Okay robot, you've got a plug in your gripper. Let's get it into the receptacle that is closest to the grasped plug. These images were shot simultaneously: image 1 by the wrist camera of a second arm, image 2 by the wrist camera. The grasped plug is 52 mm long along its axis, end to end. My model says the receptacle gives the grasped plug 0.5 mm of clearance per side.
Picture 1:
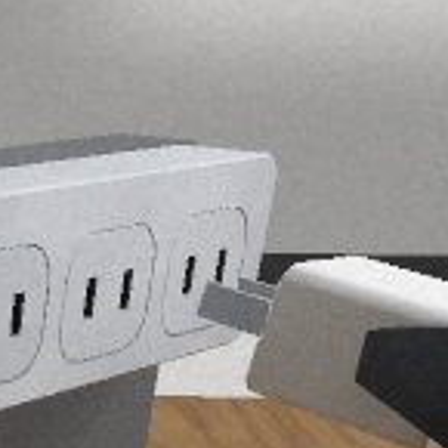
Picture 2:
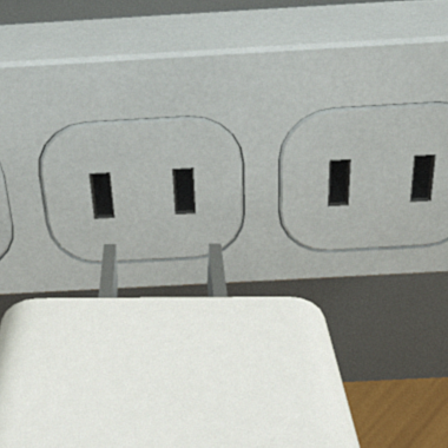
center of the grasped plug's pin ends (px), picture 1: (219, 295)
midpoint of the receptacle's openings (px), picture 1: (108, 294)
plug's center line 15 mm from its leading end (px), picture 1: (290, 318)
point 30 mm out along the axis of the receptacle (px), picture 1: (245, 318)
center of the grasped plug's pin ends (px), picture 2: (162, 261)
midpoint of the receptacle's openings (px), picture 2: (143, 193)
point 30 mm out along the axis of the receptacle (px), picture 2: (135, 320)
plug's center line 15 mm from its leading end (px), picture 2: (163, 357)
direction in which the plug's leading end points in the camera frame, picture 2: [-0.01, -0.52, 0.86]
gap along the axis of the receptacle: 22.2 mm
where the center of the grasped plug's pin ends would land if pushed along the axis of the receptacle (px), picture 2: (162, 177)
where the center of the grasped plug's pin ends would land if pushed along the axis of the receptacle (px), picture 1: (119, 278)
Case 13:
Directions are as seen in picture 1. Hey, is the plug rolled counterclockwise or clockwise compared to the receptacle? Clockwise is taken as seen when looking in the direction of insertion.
clockwise
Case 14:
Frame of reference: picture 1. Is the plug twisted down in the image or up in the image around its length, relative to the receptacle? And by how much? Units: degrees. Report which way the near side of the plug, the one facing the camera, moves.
3° up
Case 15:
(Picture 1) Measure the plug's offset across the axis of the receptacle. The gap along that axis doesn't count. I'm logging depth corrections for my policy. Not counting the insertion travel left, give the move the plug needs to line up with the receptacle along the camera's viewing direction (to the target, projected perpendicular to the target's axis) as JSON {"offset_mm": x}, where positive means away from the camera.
{"offset_mm": -2.6}
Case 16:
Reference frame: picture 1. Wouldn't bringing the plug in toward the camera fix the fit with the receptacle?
Yes
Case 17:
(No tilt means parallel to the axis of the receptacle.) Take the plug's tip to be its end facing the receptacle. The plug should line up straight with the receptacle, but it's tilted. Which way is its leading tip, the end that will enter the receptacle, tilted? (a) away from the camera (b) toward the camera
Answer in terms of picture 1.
b
